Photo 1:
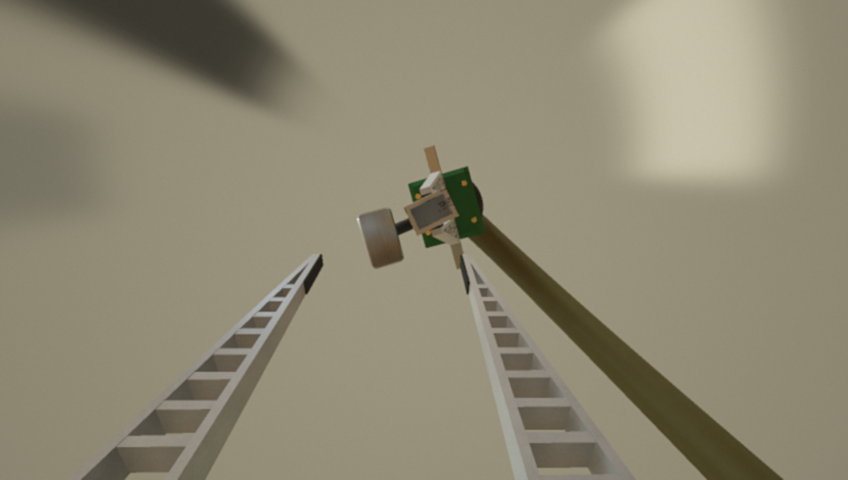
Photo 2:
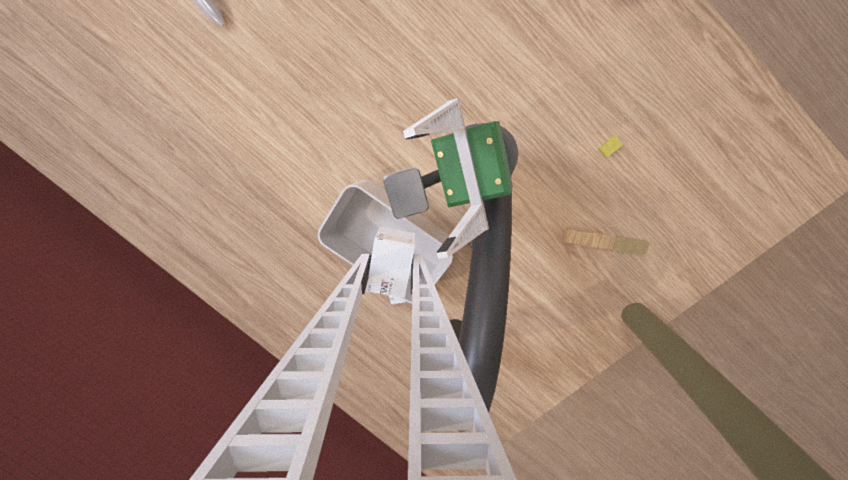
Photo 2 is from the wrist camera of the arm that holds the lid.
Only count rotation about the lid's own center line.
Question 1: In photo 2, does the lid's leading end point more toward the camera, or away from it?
Away
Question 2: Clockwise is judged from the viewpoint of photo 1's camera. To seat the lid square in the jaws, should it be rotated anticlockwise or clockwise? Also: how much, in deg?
11 deg clockwise
